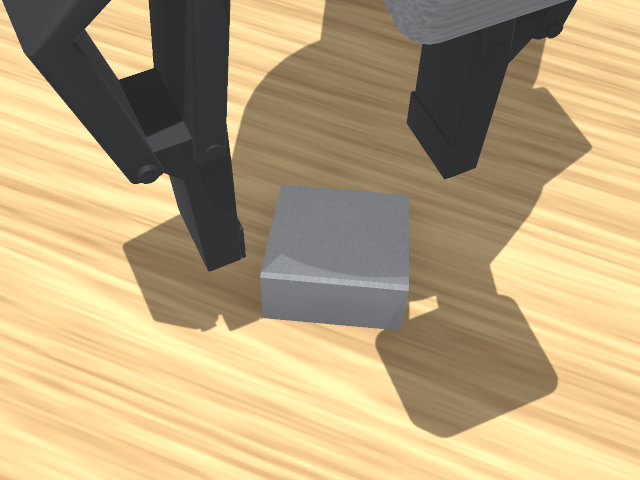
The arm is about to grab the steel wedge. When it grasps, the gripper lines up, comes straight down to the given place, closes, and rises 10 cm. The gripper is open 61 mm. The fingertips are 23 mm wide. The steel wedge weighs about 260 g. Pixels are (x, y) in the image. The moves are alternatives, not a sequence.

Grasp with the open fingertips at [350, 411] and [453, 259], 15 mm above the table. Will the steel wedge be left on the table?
Yes

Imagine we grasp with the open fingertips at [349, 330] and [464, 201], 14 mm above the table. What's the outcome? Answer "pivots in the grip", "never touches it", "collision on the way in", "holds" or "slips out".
slips out

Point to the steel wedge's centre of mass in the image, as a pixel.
[337, 259]
